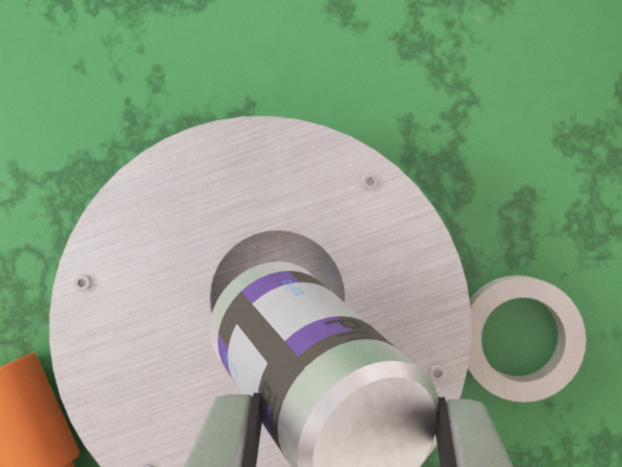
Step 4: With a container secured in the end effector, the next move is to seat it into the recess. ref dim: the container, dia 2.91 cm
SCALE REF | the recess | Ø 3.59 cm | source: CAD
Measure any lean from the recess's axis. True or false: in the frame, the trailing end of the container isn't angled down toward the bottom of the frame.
False
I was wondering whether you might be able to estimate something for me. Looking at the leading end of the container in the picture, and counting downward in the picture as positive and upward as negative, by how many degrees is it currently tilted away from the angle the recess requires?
-17°
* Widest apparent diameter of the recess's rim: 136 px
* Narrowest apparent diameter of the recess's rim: 134 px
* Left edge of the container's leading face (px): (215, 327)
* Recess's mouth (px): (277, 298)
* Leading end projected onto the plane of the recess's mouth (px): (273, 305)
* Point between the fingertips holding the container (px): (348, 408)
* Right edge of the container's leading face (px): (313, 305)
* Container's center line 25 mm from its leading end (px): (310, 366)
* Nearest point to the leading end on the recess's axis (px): (270, 307)
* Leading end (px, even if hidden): (266, 315)
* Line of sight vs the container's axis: 34°
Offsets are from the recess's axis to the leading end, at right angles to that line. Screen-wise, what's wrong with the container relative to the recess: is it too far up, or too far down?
It's too far down on the screen.
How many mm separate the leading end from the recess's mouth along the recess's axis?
Can't tell exactly from nearly end-on: probably 6 to 26 mm. A look from the side would help.
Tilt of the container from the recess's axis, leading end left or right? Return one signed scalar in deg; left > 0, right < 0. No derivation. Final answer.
27
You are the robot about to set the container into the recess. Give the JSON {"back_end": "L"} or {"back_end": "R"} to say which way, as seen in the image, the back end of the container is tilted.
{"back_end": "R"}
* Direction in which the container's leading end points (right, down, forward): [-0.45, -0.29, 0.85]
